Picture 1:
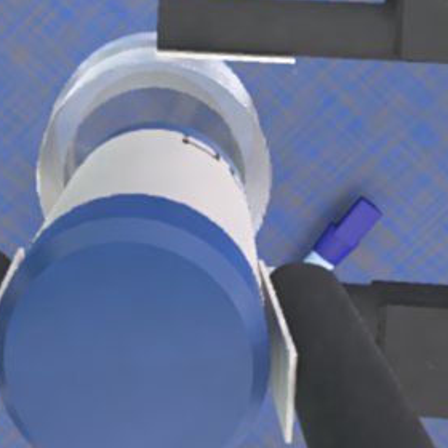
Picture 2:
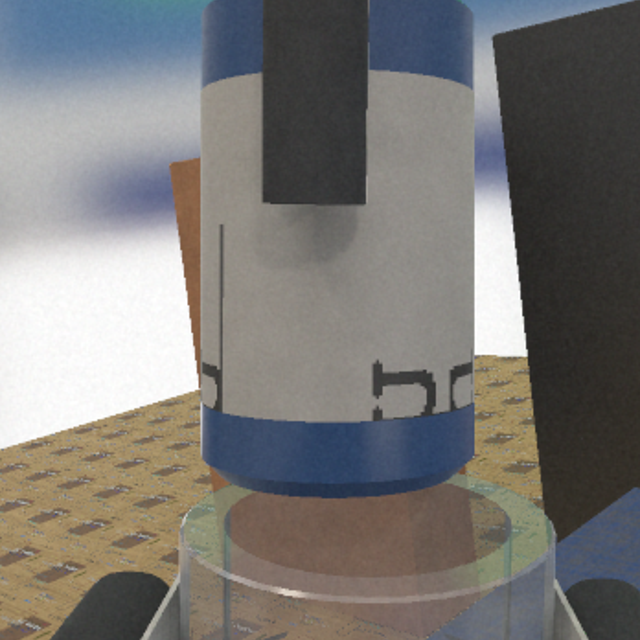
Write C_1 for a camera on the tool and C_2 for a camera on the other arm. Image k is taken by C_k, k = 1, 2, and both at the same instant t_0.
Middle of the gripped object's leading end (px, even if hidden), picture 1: (158, 207)
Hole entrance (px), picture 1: (153, 177)
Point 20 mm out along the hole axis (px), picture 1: (153, 211)
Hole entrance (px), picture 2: (367, 517)
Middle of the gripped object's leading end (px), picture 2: (338, 466)
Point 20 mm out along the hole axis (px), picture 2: (370, 349)
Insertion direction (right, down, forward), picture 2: [-0.01, 1.00, 0.06]
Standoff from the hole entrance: 6 mm
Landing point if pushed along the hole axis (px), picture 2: (337, 519)
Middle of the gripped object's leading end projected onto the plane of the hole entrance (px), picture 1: (158, 196)
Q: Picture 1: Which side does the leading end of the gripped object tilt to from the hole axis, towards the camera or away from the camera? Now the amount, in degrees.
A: Towards, 1 deg
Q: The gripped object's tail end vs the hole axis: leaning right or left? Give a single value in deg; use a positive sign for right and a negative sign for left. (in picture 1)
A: -4
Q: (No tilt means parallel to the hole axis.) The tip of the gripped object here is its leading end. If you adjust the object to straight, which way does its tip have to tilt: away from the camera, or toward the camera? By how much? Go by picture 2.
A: Away from the camera, 4 degrees
